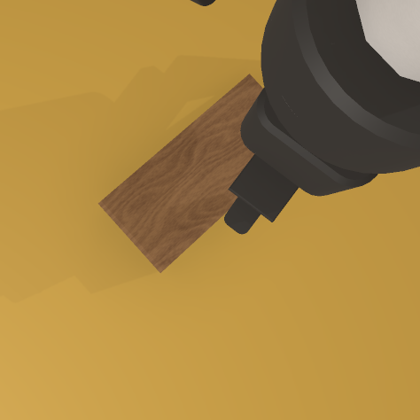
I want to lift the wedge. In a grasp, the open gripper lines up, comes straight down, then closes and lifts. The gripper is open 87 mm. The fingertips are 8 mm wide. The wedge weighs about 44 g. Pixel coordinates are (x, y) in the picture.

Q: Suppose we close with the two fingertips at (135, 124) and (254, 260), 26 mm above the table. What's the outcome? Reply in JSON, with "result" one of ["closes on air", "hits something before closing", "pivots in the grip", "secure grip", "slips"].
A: {"result": "closes on air"}
